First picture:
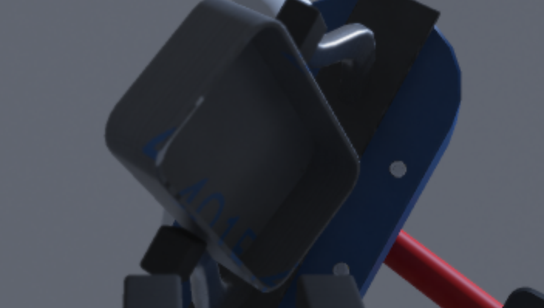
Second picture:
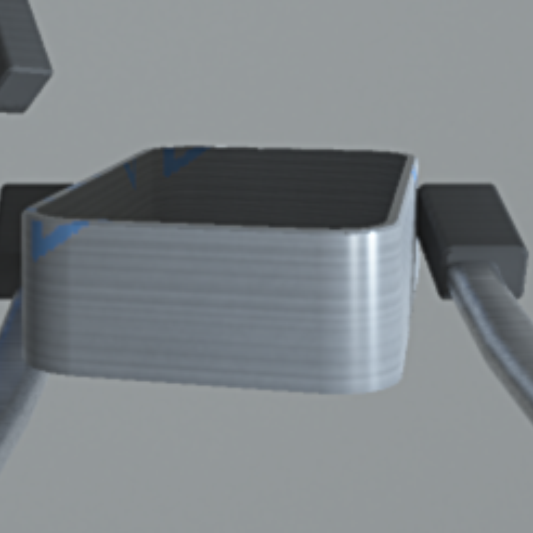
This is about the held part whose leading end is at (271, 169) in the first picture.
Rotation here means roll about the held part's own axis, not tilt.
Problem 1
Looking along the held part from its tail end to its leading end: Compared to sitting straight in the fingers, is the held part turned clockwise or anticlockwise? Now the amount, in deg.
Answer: 14.4° anticlockwise

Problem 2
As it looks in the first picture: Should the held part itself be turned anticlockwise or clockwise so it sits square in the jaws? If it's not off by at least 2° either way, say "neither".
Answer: Anticlockwise

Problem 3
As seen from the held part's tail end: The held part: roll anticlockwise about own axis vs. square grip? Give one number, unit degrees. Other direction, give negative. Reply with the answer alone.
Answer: +14.4

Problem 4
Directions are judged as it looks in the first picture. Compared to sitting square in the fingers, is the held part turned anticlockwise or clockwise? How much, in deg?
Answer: 14.4° clockwise
